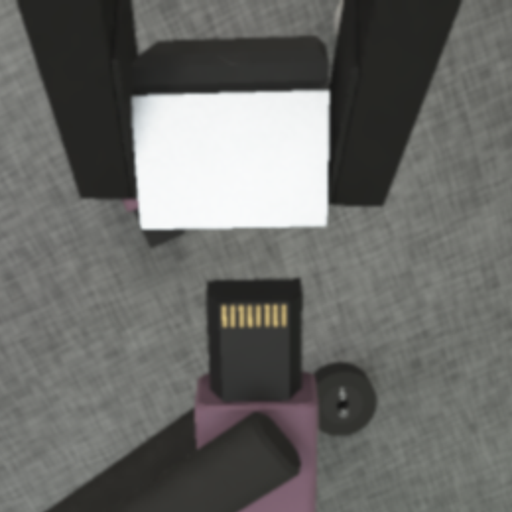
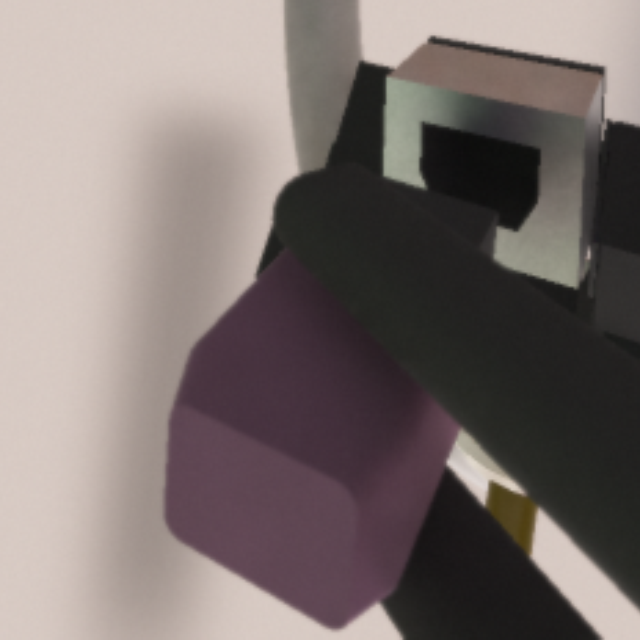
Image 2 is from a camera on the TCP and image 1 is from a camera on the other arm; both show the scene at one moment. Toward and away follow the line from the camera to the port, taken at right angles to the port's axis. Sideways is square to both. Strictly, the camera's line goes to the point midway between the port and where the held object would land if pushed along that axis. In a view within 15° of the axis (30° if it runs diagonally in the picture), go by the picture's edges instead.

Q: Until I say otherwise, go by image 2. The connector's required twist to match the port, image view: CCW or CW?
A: CCW
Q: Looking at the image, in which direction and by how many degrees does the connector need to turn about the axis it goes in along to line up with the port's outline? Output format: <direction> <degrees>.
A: counterclockwise 2
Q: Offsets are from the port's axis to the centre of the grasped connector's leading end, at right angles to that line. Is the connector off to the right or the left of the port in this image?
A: The left
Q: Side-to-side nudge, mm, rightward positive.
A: 1.0 mm
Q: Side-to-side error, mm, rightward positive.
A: -1.0 mm
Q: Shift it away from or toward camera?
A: Toward
